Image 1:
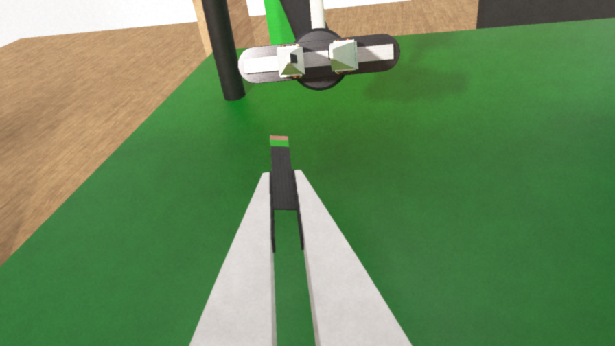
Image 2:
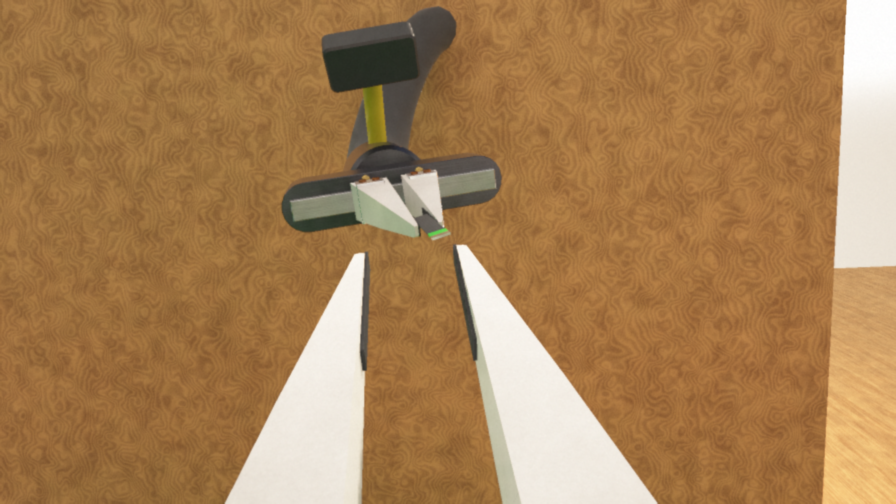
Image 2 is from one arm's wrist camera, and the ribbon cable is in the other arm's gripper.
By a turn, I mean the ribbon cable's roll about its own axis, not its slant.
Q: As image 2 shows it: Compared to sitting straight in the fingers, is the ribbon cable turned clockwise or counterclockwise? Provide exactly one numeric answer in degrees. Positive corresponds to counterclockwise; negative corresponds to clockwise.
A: 8
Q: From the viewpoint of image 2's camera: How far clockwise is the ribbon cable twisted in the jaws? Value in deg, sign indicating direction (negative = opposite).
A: -8
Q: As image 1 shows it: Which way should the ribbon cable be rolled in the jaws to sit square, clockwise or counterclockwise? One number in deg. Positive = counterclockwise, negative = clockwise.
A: 8
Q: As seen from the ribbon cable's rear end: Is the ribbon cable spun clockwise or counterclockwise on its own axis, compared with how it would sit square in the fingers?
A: Clockwise
